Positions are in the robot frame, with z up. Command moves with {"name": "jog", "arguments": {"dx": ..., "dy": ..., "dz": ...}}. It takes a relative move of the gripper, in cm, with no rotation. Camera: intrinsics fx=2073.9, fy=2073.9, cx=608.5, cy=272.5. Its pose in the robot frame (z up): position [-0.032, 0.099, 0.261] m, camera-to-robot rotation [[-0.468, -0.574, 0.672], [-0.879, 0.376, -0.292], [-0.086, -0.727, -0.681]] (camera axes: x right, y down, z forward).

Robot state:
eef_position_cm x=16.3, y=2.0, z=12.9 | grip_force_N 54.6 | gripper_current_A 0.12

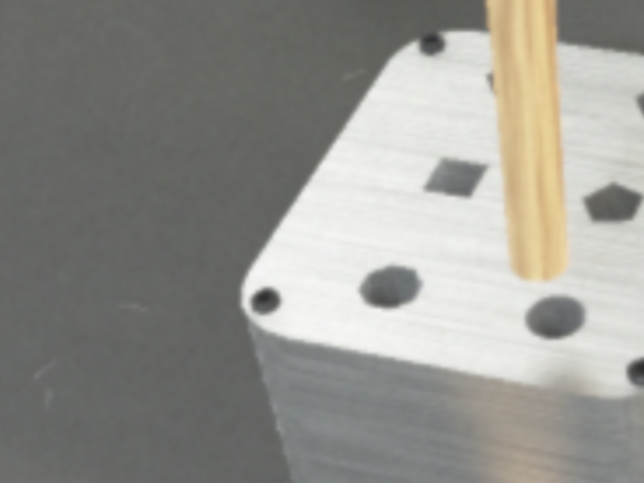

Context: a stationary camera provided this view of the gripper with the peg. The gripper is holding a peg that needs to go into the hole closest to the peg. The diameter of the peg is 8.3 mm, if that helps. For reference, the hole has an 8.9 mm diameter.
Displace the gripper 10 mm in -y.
{"name": "jog", "arguments": {"dx": 0.0, "dy": -1.0, "dz": 0.0}}

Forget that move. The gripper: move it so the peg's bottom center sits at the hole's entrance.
{"name": "jog", "arguments": {"dx": 0.1, "dy": -0.2, "dz": -1.2}}
